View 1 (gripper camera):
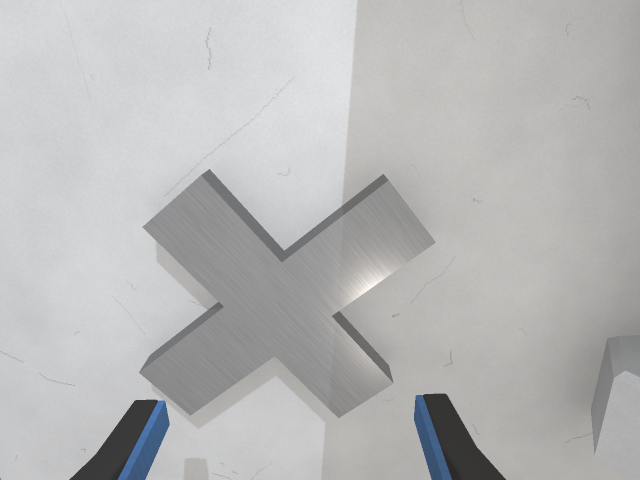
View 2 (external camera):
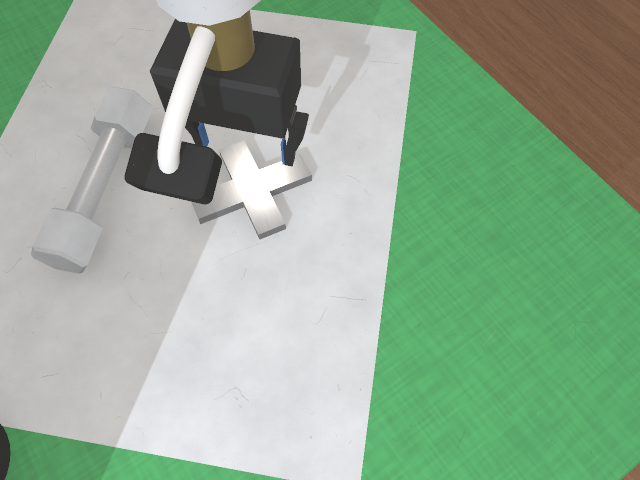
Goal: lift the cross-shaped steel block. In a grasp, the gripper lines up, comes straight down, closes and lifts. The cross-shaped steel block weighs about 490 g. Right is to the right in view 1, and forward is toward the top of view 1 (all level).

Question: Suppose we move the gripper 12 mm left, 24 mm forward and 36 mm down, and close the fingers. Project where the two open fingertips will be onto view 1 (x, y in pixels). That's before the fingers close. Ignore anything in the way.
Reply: (162, 286) and (365, 281)

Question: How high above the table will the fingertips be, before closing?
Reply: 7 mm

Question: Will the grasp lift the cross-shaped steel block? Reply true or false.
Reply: false

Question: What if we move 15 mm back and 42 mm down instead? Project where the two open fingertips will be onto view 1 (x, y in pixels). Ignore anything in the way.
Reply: (207, 364) and (387, 360)

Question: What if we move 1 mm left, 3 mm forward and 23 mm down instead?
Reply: (188, 354) and (398, 350)

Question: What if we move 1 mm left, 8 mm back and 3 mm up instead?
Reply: (166, 440) and (412, 435)
